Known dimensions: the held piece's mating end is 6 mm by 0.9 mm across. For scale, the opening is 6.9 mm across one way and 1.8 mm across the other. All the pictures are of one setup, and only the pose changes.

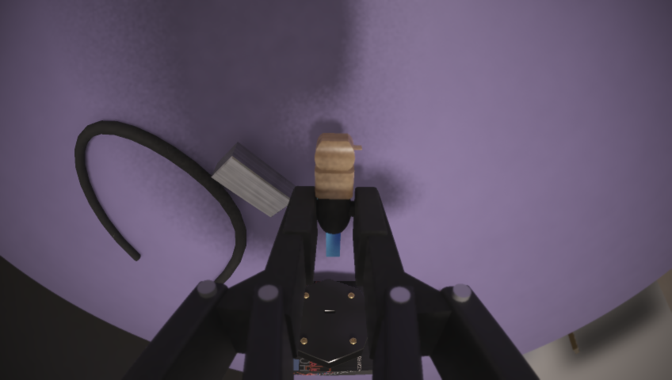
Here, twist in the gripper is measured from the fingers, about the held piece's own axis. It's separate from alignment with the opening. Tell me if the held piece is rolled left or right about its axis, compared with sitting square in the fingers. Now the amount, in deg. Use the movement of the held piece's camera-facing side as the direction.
0°

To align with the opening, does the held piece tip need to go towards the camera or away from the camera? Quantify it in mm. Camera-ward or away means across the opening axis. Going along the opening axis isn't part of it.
1.7 mm away

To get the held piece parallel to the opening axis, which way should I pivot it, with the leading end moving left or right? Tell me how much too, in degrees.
1° right

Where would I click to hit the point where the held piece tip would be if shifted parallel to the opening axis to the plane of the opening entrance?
(332, 314)

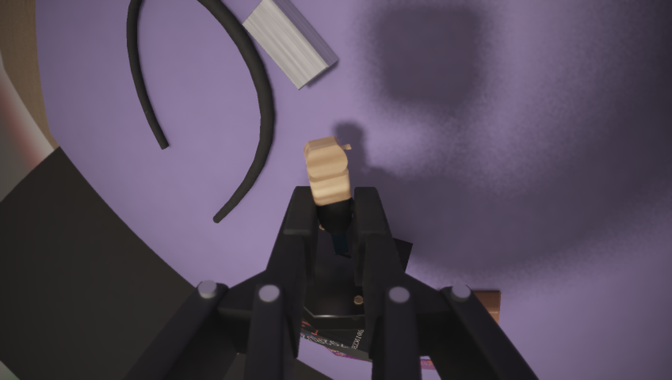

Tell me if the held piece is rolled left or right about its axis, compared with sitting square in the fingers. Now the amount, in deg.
13° right

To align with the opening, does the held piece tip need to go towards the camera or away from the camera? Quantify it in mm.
3.0 mm away

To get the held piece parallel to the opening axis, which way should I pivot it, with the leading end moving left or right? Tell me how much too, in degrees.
8° left

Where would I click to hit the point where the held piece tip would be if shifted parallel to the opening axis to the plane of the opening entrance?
(341, 259)

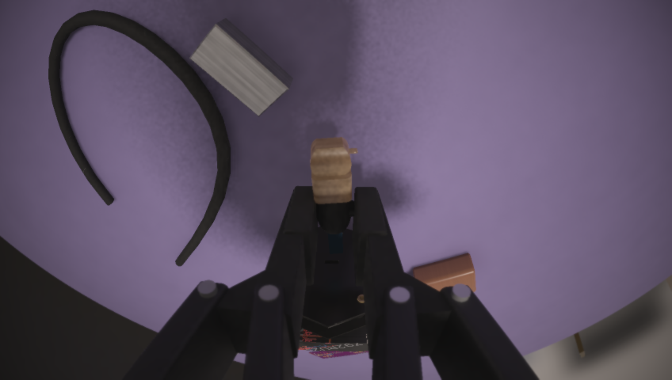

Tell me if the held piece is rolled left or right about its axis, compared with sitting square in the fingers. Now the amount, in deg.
4° right

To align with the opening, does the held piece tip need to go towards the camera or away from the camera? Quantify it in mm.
3.2 mm away

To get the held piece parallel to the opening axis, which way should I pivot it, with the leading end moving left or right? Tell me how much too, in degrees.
3° left

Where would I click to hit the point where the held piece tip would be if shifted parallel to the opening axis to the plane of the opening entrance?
(336, 267)

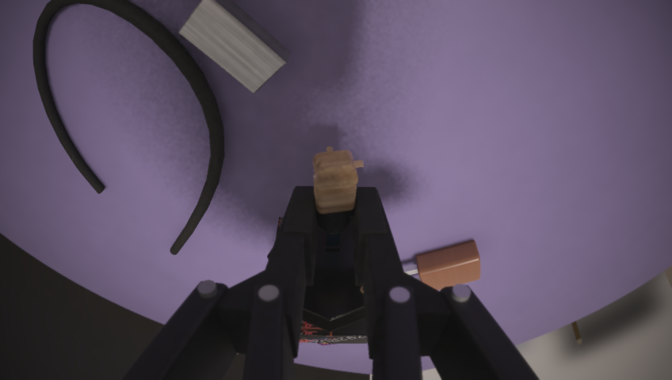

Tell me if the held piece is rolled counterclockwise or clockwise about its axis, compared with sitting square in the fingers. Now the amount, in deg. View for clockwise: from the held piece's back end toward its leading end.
10° counterclockwise

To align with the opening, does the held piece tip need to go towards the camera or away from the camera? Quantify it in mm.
1.6 mm towards

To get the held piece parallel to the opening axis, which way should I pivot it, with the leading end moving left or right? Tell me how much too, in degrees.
0°

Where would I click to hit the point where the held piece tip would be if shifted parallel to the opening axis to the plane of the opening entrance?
(333, 247)

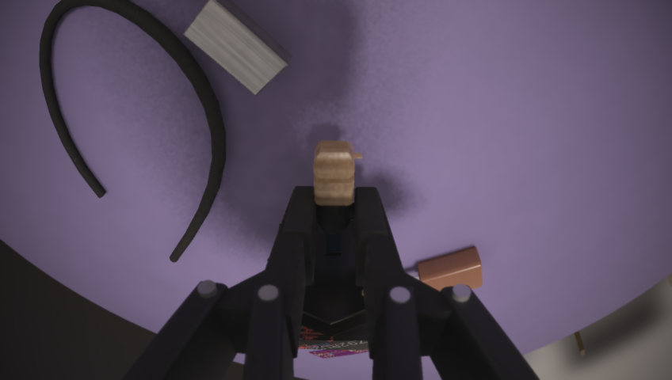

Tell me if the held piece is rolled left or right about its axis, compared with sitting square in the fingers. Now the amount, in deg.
0°

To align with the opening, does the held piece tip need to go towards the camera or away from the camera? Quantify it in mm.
0.0 mm

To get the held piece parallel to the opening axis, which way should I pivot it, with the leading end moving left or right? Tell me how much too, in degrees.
0°

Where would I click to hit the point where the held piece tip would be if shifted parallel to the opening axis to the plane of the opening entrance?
(333, 253)

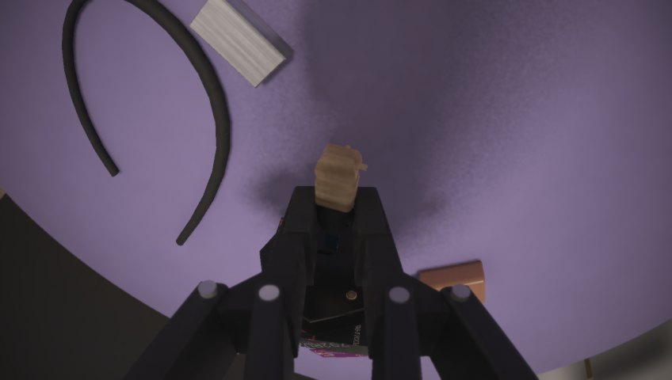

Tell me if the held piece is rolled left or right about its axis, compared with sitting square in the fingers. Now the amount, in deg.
16° left

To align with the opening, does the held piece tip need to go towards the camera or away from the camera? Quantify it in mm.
2.2 mm towards

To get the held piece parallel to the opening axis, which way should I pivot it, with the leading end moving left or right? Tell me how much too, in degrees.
3° right

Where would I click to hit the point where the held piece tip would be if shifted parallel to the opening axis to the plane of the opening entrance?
(330, 248)

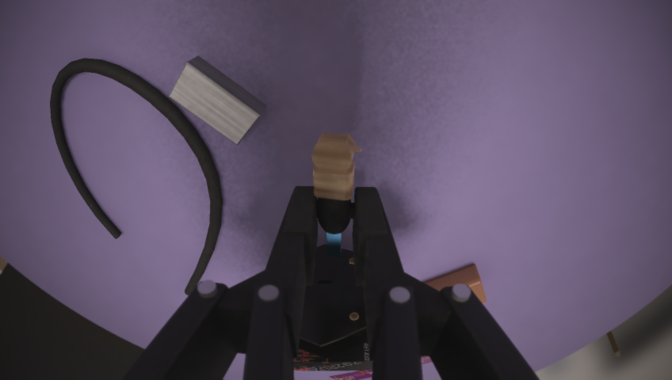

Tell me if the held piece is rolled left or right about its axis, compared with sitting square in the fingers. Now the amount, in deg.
10° left

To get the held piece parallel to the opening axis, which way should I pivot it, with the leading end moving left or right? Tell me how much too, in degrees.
6° right

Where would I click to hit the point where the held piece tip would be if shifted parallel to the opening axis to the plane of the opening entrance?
(337, 279)

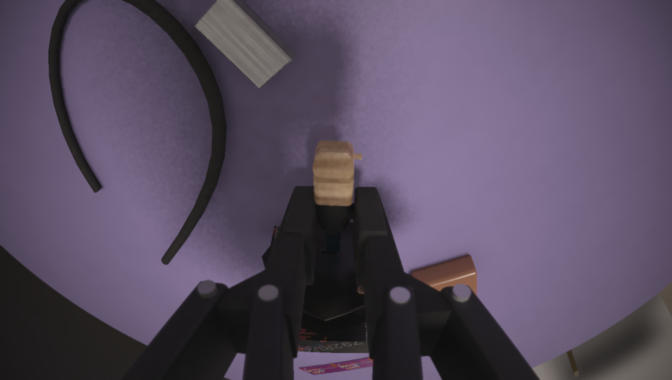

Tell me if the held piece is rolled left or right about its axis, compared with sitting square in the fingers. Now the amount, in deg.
3° left

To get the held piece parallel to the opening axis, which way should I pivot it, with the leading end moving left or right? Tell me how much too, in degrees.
2° left

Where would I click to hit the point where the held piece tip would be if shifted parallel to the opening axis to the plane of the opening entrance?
(333, 252)
